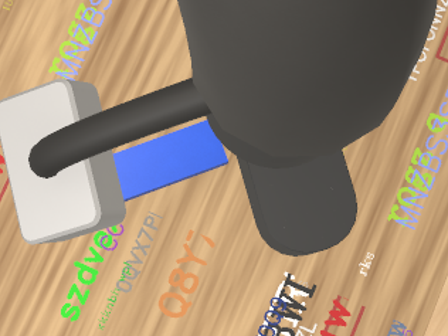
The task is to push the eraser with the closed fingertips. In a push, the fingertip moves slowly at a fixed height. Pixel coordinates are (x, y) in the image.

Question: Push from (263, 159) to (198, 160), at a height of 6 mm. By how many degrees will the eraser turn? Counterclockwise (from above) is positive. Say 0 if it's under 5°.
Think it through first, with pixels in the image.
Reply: In the image, it goes mostly left.
The center of mass is at (165, 161).
The push's line passes through the center of mass.
Pushing left, through the center of mass, slides it with almost no turn.
Answer: 0
